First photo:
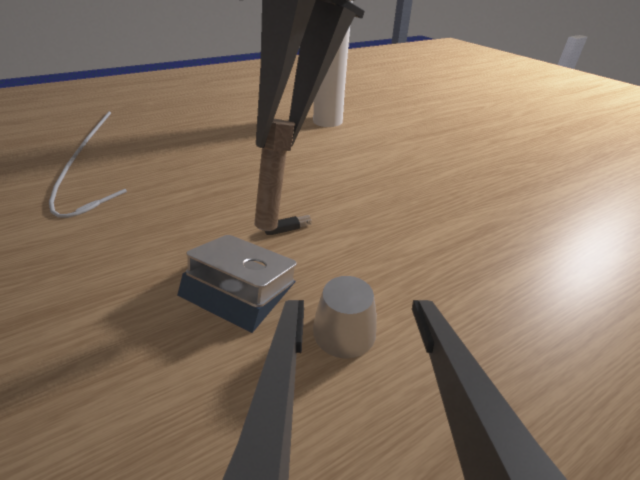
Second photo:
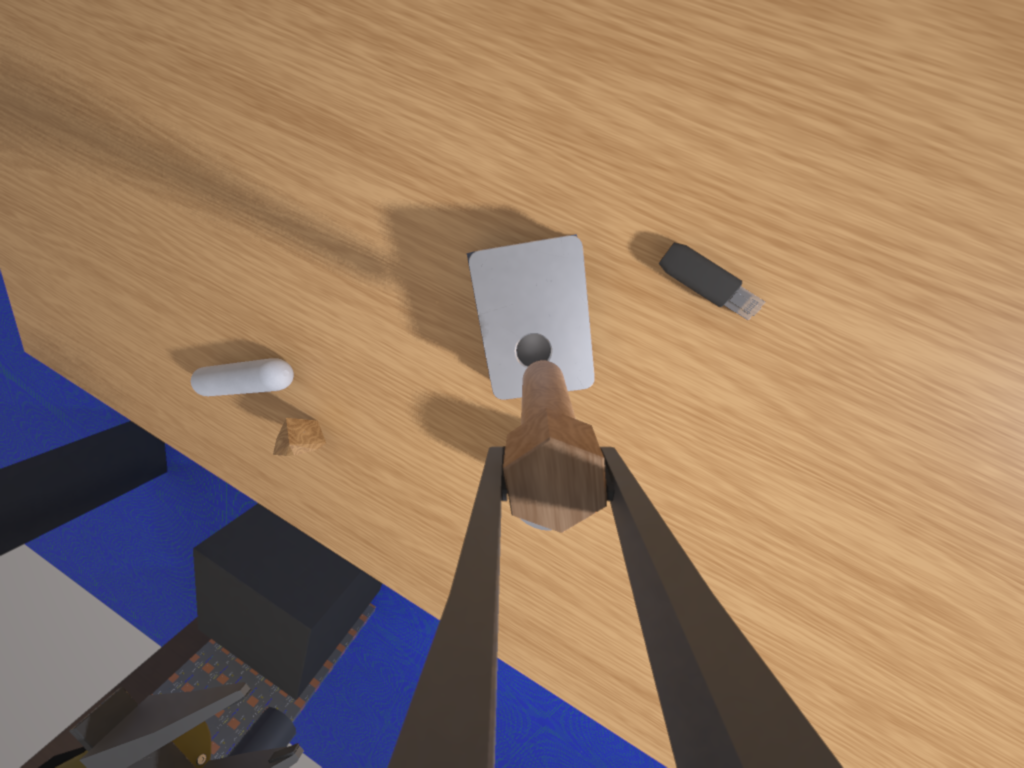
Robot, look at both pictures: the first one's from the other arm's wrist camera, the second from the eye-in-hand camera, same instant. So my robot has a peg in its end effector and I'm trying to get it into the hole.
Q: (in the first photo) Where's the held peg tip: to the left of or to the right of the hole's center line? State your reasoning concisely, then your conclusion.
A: Tip at (265, 227), hole at (254, 264)
Gap along the axis ≈ 37.7 mm
Pushed straight in, it lands at (261, 264)
Its miss has a component of 6.4 px to the right
Scale that way ≈ 1.1 px/mm
Offset = 6.4 / 1.1 = 5.8 mm
=> Right

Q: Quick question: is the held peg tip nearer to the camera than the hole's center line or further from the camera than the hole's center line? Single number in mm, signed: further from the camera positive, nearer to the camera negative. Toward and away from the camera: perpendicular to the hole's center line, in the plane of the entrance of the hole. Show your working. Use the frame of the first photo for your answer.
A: The first photo: tip at (265, 227), hole at (254, 264)
The second photo: tip at (542, 379), hole at (533, 351)
Let g be the gap along the axis, d the offset away from the first photo's camera, and s the offset to the right in the first photo
s ≈ 5.8 mm
In the first photo it looks 33.3 mm out along the axis: 0.88 g + 0.48 d = 33.3
In the second photo it looks 3.8 mm across the axis (right is positive): 0.79 d + 0.61 s = 3.8
Solving: g = 37.7 mm, d = 0.3 mm
=> 0.3
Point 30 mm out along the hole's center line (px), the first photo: (258, 234)
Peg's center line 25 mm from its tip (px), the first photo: (268, 200)
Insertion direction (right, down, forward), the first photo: [-0.16, 0.90, 0.40]
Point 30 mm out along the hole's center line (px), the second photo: (534, 366)
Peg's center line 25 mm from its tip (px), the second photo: (545, 397)
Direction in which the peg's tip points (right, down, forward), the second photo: [0.04, -0.34, 0.94]
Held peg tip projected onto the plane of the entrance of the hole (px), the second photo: (540, 358)
